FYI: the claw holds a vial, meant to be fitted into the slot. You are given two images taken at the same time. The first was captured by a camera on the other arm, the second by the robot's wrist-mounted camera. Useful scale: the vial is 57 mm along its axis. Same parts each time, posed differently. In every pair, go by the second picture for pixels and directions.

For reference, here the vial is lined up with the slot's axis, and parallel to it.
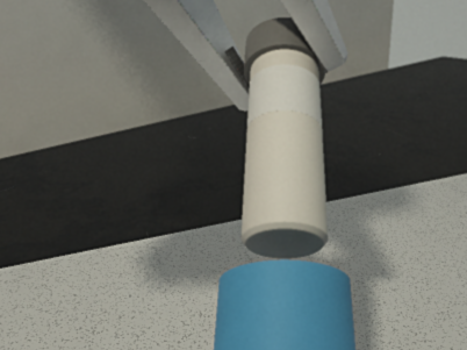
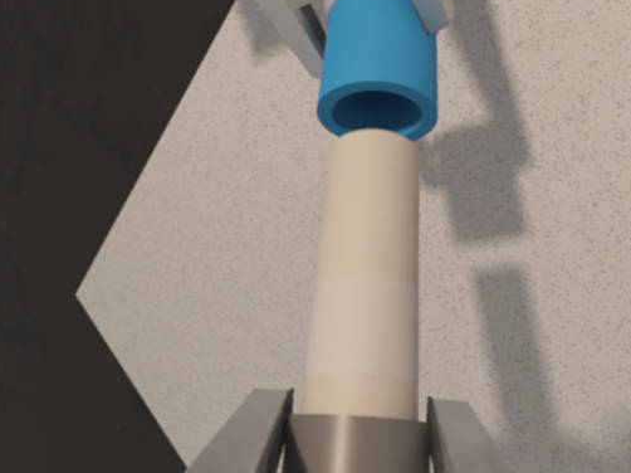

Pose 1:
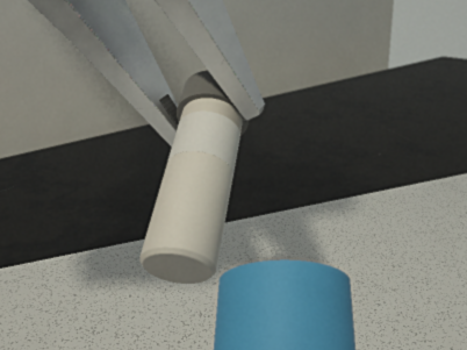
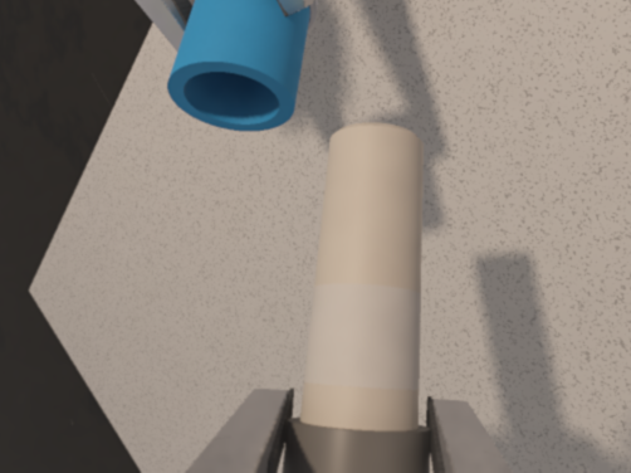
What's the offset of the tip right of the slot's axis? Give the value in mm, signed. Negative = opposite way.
29.9

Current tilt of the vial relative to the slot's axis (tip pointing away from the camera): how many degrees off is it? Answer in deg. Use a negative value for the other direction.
-6.8

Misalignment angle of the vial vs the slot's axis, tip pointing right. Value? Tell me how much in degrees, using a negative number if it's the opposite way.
-0.9

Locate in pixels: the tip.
[376, 140]

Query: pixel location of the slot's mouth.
[232, 99]

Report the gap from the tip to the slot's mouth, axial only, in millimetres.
8.6 mm

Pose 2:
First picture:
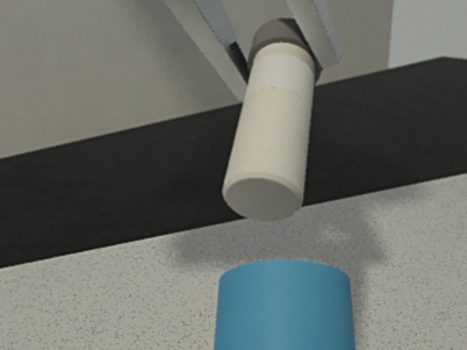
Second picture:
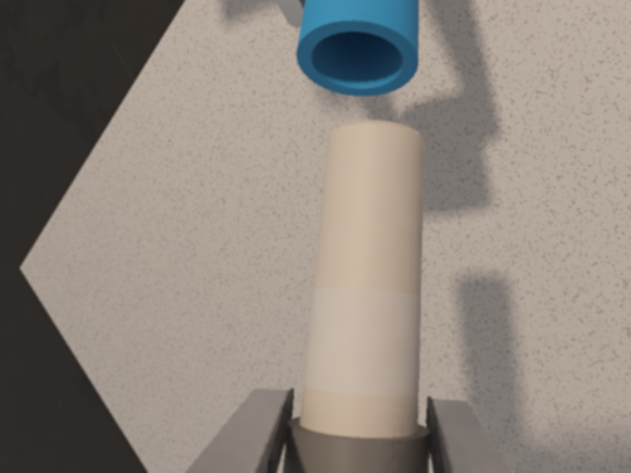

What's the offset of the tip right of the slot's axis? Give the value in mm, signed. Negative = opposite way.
5.0

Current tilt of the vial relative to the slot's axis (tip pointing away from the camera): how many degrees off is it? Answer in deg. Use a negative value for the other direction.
-11.0

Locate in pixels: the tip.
[376, 135]

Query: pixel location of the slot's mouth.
[357, 62]

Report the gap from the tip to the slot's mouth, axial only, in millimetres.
18.6 mm
